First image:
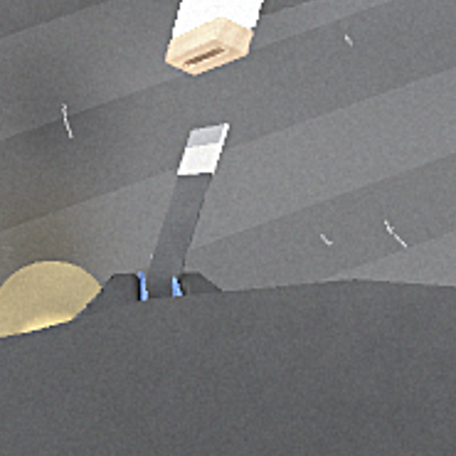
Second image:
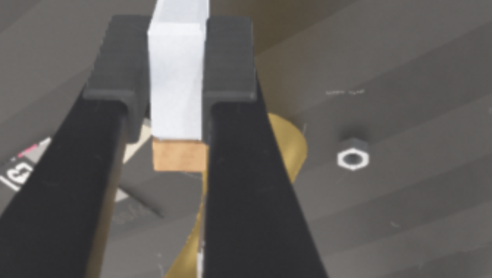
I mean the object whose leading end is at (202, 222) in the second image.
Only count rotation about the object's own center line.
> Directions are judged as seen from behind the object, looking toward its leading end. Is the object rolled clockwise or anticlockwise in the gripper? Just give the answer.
clockwise

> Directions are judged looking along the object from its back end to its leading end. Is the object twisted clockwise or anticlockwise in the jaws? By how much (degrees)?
clockwise, 21°

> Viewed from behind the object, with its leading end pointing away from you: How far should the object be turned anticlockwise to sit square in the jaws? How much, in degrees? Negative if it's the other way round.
21

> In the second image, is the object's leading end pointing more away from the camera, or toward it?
toward
